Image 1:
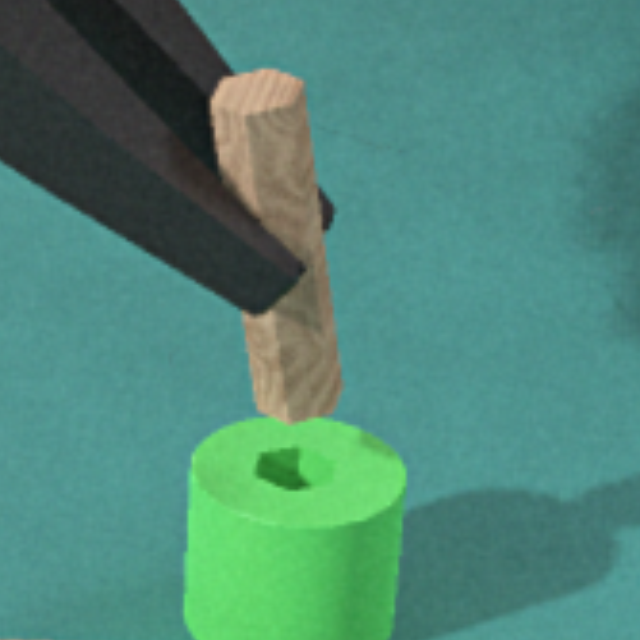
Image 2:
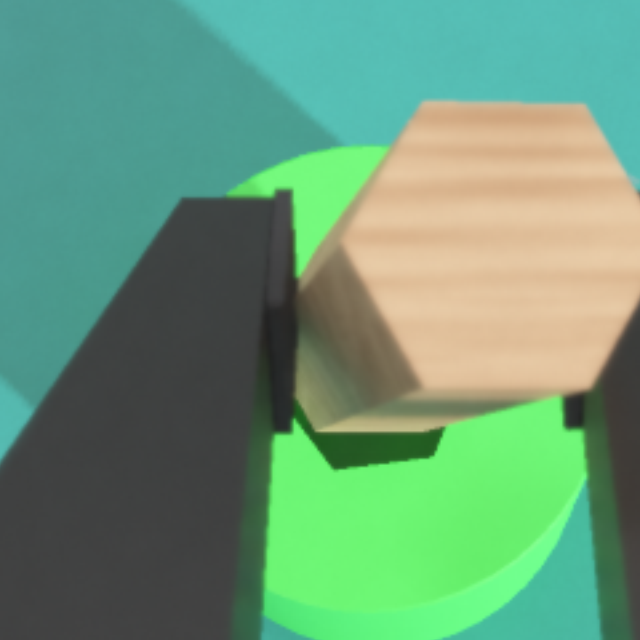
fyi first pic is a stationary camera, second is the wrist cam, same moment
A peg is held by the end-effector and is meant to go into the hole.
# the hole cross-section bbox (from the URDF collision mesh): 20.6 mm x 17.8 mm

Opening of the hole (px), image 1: [295, 468]
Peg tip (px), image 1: [300, 399]
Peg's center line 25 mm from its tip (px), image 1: [286, 305]
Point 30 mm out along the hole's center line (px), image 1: [303, 352]
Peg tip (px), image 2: [368, 339]
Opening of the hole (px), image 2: [372, 378]
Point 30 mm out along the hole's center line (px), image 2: [366, 309]
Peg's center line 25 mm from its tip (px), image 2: [400, 316]
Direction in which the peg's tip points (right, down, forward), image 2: [-0.12, 0.18, 0.98]
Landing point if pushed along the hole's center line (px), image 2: [372, 378]
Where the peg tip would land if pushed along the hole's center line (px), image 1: [295, 468]

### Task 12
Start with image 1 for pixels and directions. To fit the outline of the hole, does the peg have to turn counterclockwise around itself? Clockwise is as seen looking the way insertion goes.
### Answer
Yes

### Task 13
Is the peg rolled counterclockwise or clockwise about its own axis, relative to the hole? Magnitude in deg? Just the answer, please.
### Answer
7° clockwise

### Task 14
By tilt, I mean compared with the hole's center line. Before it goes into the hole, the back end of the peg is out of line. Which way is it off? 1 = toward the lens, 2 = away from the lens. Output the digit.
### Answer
1

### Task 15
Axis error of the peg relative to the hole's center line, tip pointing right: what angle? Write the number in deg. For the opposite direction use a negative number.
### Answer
+10

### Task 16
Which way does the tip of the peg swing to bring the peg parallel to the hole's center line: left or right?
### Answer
Left

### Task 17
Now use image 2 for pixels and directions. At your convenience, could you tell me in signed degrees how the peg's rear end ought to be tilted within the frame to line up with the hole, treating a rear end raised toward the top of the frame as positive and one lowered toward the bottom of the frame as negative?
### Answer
+8°

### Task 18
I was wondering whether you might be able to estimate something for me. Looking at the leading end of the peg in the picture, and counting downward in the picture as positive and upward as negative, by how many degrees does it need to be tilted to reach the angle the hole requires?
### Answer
+8°
